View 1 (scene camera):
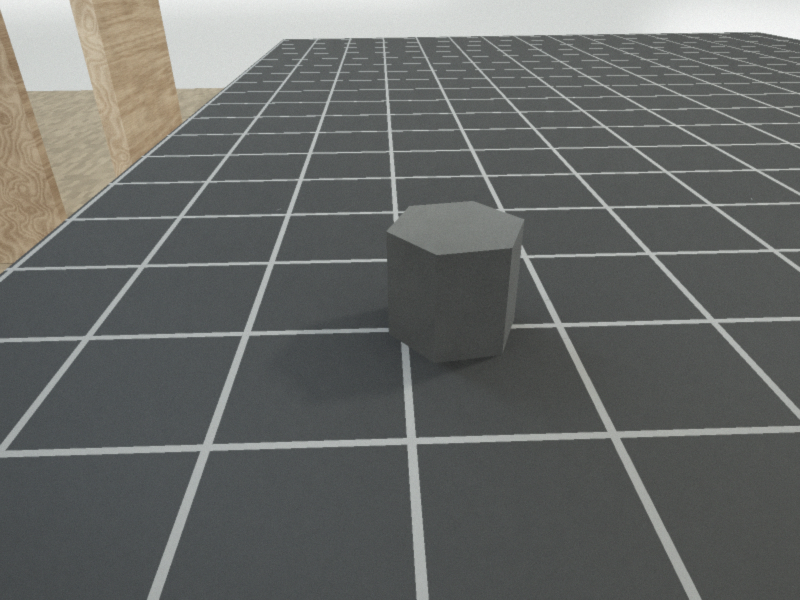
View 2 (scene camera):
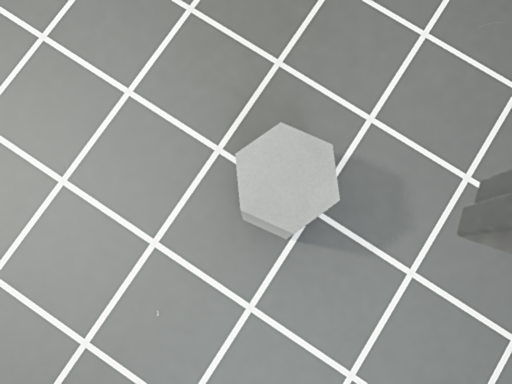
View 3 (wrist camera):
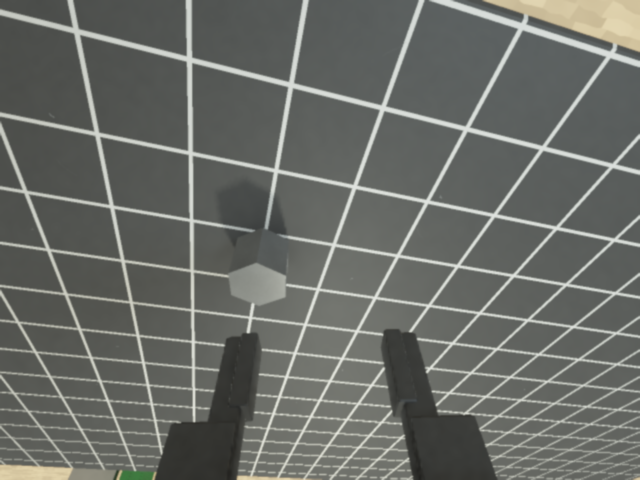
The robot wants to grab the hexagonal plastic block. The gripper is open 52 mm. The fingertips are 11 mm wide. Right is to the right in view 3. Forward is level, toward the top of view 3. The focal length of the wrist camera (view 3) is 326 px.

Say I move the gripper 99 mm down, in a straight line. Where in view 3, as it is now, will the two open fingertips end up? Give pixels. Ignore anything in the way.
(278, 208) and (357, 206)

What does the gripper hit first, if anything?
Nothing

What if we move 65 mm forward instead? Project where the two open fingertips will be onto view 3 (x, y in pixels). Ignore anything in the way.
(234, 220) and (408, 215)

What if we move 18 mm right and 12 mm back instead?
(304, 356) and (418, 353)
